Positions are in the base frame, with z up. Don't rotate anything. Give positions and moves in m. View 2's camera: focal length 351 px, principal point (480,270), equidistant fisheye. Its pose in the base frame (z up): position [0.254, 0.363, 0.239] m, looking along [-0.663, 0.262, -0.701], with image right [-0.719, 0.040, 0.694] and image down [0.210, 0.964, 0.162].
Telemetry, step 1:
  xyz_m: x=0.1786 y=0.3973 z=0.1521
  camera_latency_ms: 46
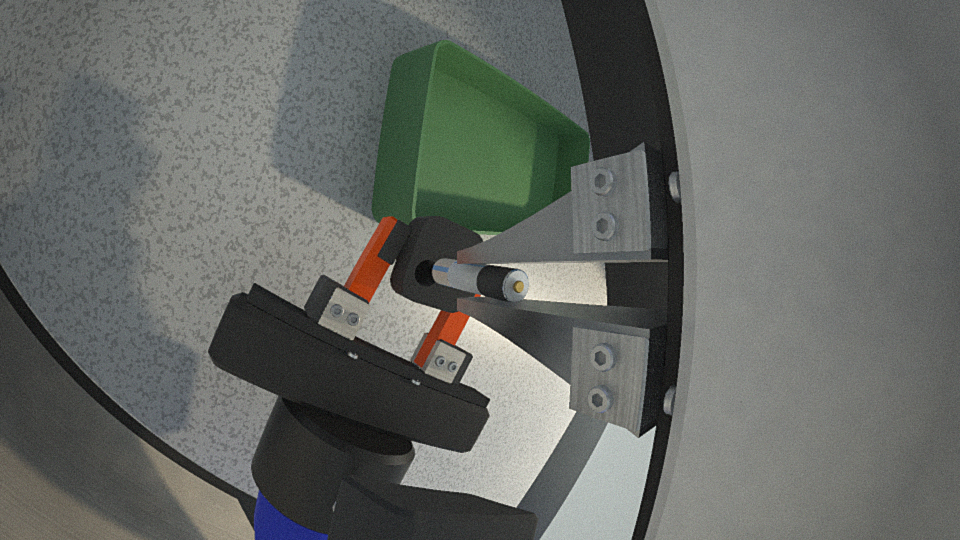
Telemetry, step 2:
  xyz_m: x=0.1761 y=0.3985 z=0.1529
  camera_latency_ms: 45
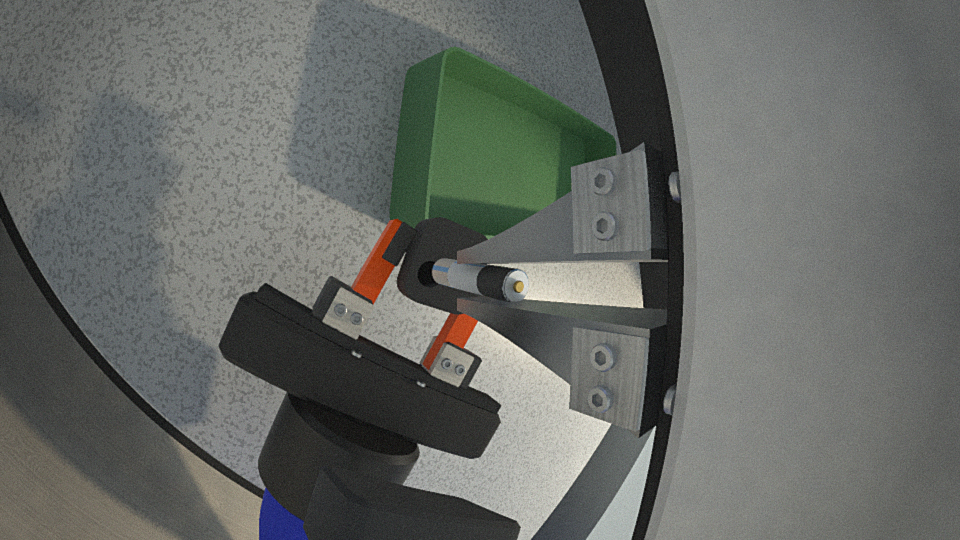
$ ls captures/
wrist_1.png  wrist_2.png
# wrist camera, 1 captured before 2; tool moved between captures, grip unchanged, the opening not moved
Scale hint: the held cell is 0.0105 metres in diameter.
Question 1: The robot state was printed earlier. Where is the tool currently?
x=0.1761 y=0.3985 z=0.1529

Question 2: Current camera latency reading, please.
45 ms

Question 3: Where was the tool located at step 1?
x=0.1786 y=0.3973 z=0.1521
